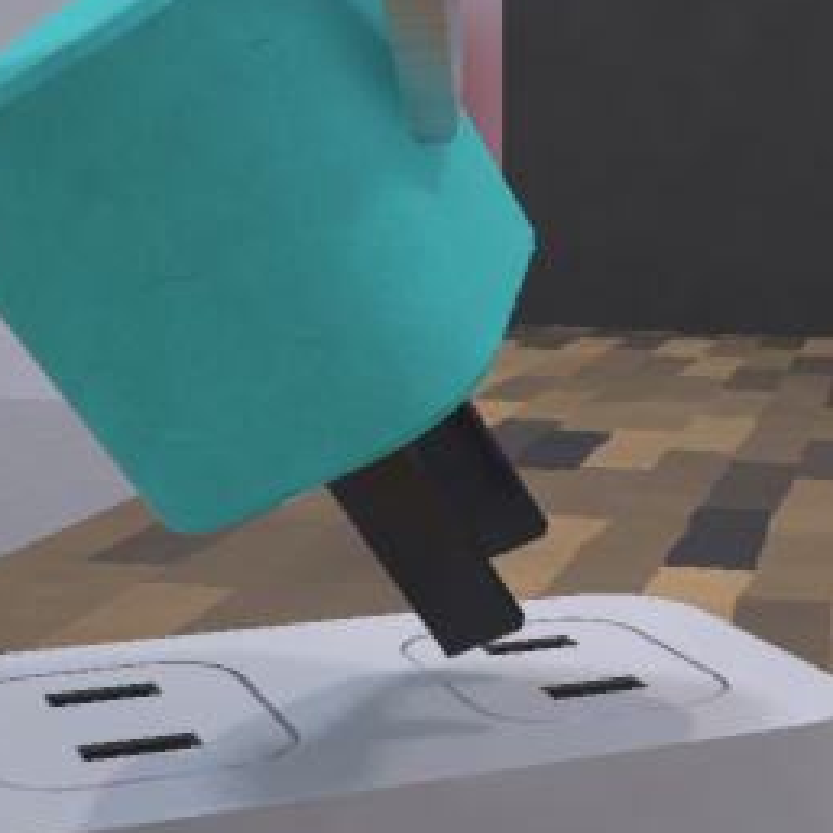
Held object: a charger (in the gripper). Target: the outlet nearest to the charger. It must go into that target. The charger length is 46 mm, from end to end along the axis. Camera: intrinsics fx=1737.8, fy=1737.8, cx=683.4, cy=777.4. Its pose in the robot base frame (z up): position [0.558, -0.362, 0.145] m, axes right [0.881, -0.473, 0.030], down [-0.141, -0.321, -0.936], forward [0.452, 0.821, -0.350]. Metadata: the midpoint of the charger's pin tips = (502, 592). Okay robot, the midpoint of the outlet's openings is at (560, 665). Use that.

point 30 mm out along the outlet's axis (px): (562, 281)
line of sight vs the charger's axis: 66 deg
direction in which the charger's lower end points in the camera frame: [0.46, 0.71, 0.54]
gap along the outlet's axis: 8 mm
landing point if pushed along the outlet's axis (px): (503, 698)

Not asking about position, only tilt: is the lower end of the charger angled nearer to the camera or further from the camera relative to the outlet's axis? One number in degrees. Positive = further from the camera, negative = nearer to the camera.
14

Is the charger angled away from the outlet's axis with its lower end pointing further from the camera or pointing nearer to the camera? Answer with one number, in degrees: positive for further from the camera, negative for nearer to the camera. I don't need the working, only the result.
14

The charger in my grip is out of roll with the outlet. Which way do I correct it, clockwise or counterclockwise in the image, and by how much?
Counterclockwise, by 36°.

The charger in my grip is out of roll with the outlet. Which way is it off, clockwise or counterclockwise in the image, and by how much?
Clockwise, by 36°.

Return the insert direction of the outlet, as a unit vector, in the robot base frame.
[0.00, 0.00, -1.00]

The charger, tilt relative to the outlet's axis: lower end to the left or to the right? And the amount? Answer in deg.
30 deg right

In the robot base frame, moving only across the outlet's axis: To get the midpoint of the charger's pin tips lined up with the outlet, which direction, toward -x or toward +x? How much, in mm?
8 mm +x

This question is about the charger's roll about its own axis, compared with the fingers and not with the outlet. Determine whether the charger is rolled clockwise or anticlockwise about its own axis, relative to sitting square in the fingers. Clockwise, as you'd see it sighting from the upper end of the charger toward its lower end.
clockwise

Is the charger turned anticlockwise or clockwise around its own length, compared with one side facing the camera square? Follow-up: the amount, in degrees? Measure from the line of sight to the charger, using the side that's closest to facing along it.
25 deg clockwise

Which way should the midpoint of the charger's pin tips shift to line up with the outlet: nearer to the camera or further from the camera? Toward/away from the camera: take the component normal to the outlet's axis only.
further

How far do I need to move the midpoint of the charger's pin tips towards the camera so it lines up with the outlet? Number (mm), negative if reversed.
-9

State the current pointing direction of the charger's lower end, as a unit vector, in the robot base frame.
[0.54, 0.00, -0.84]

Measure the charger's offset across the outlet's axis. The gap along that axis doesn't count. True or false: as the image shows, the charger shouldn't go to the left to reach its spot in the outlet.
True
